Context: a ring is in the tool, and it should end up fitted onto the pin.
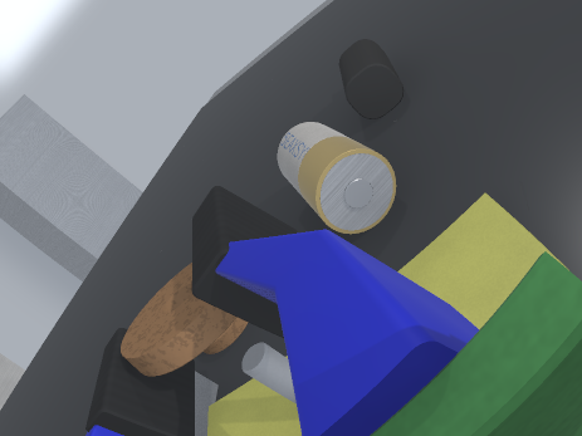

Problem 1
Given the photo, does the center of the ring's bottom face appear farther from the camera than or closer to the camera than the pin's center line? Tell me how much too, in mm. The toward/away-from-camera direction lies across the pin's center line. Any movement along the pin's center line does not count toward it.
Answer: 0.7 mm farther

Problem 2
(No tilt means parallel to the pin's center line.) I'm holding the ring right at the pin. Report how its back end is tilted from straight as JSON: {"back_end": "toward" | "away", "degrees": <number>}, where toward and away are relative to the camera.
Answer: {"back_end": "away", "degrees": 4}

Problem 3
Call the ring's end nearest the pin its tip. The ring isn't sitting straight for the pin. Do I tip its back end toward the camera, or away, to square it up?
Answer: Toward

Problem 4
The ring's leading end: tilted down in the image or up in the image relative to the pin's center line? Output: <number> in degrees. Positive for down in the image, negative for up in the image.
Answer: 10

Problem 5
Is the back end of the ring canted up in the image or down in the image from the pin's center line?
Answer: up
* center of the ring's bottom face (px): (196, 317)
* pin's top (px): (253, 356)
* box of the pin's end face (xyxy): [242, 343, 264, 370]
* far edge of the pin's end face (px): (246, 352)
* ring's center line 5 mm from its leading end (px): (182, 302)
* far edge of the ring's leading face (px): (176, 304)
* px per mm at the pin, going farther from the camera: 2.1
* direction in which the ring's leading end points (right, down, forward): [0.66, 0.74, 0.12]
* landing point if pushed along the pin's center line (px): (252, 355)
